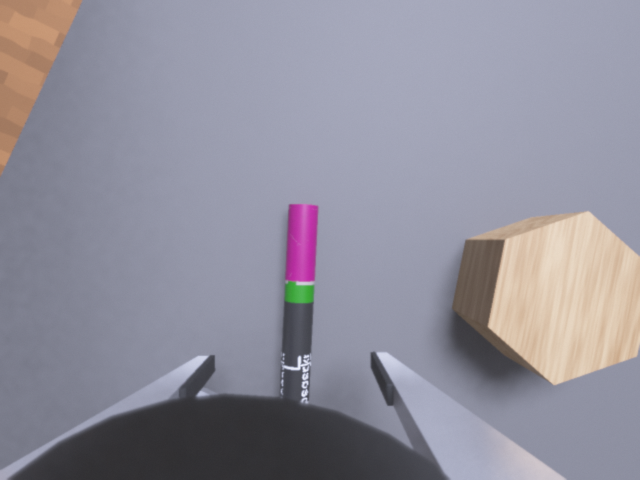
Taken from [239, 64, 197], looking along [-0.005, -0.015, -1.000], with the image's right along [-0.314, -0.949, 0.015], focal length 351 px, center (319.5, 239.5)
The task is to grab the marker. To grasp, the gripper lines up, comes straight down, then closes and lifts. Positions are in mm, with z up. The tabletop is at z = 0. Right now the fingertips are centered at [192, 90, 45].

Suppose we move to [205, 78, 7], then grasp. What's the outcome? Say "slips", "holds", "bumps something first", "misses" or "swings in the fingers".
holds

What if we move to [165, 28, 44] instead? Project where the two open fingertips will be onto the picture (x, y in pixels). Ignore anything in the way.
[369, 376] and [521, 372]

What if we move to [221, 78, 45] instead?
[220, 291] and [375, 288]

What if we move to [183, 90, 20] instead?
[235, 363] and [368, 361]

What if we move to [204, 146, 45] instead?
[80, 377] and [237, 374]

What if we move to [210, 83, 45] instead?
[216, 317] and [371, 315]
